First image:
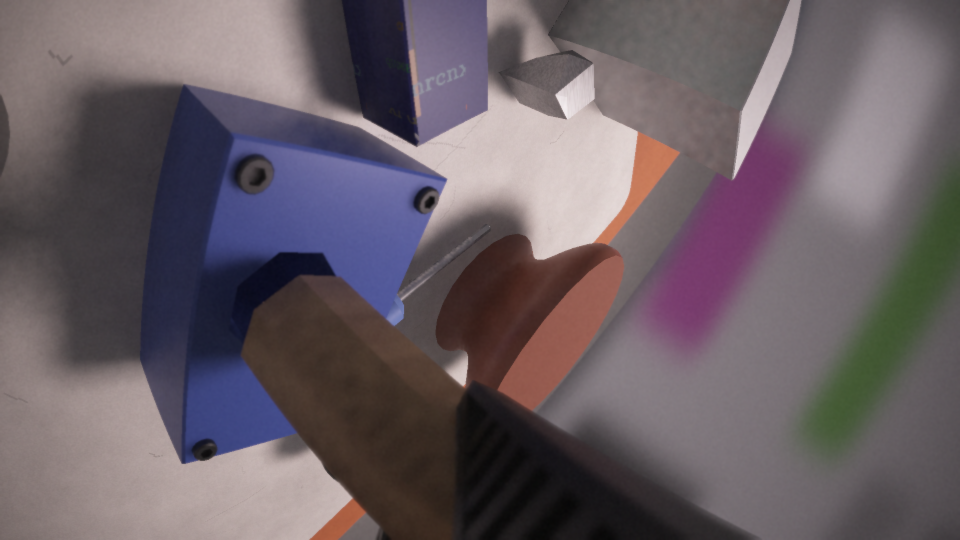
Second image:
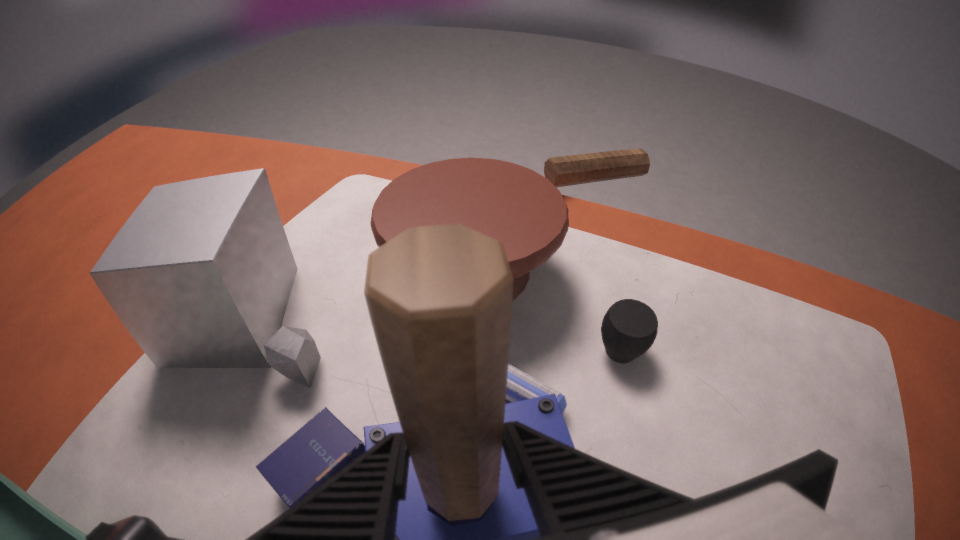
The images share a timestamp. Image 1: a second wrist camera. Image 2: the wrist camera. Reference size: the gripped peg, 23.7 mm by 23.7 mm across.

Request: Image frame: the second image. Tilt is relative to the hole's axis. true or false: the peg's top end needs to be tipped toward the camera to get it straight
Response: true
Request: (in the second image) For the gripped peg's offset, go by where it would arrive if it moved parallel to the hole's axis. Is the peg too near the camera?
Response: Yes
